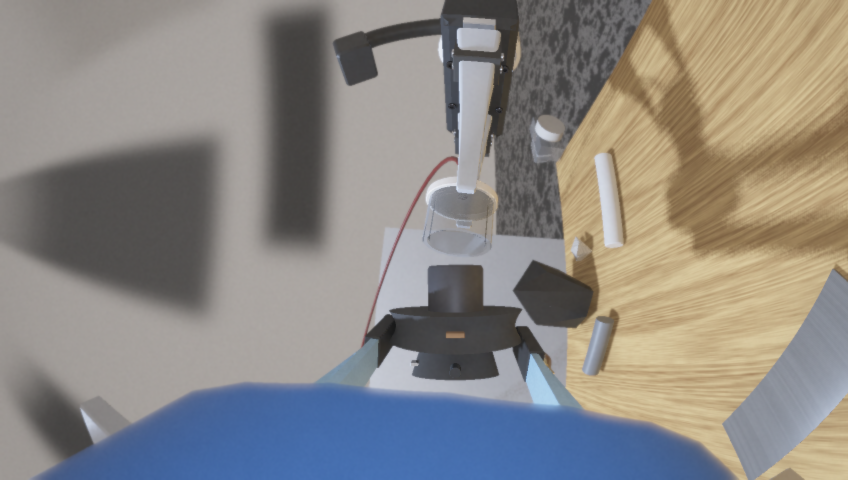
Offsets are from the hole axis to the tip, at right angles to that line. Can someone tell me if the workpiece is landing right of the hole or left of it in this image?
It's landing right of it.

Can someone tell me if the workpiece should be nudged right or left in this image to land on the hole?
It should be nudged left.

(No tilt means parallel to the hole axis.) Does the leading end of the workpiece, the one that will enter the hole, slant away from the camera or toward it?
toward

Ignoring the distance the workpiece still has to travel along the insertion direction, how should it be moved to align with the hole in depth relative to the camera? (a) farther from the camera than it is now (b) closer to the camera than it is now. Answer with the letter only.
b

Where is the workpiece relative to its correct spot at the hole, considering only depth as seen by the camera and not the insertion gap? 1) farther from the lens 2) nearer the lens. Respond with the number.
1

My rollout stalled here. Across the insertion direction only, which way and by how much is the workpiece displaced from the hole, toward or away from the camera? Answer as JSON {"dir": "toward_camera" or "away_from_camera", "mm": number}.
{"dir": "away_from_camera", "mm": 3.4}

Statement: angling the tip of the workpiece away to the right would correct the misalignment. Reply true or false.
true

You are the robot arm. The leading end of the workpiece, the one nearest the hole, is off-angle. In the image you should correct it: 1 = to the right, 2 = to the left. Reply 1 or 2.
1

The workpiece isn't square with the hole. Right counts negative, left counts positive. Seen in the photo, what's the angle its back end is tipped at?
-8°
